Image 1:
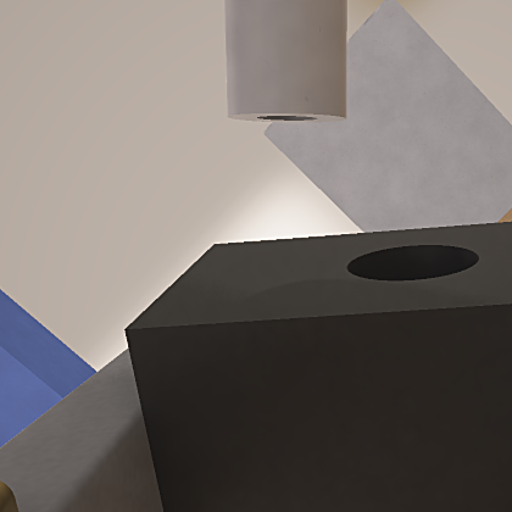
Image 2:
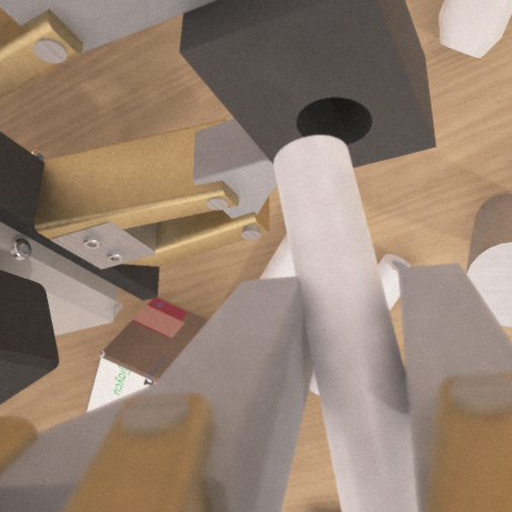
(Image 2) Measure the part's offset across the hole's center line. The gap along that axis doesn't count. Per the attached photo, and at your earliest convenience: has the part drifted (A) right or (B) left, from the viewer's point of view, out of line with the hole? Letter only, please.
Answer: B

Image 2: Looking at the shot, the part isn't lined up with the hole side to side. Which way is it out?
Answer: Left

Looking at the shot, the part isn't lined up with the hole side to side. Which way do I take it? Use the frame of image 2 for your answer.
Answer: Right

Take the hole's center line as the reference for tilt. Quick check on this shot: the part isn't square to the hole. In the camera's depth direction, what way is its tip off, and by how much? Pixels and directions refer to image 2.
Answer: Toward the camera, 1.6°

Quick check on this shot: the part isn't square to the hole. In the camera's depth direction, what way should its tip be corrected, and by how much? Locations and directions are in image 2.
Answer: Away from the camera, 1.6°

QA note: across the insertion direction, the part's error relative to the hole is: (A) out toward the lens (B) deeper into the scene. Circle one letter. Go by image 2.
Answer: A

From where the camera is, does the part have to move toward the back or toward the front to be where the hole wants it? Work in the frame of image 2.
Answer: back

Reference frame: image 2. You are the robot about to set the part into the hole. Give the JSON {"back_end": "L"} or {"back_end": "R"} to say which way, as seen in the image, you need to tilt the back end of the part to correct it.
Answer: {"back_end": "L"}
